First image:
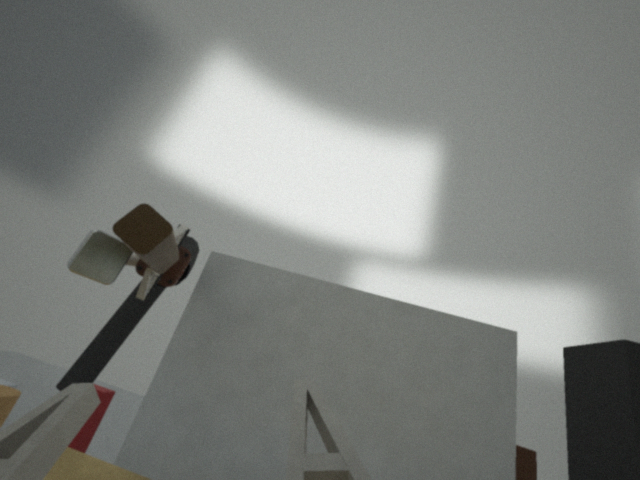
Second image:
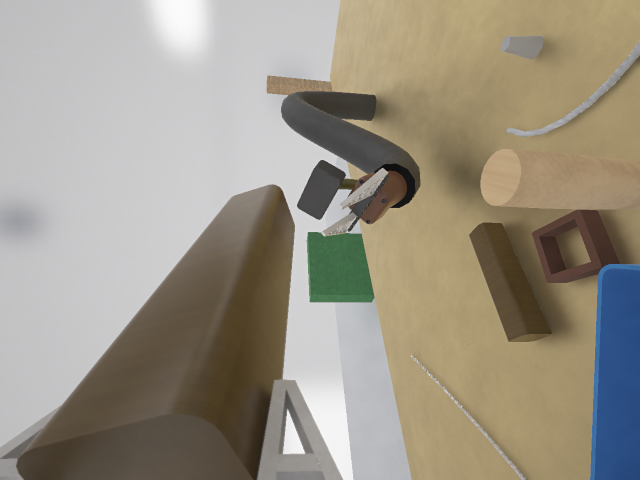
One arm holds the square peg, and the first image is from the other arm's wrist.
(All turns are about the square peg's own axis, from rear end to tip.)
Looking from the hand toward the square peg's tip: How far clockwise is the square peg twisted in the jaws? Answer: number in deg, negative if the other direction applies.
-16

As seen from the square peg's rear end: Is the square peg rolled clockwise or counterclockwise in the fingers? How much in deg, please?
counterclockwise, 16°

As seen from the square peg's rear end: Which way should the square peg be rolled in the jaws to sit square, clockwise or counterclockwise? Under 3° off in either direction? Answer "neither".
clockwise

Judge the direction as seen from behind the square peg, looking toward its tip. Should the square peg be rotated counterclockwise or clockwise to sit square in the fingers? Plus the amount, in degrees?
clockwise, 16°

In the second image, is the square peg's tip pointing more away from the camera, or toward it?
away
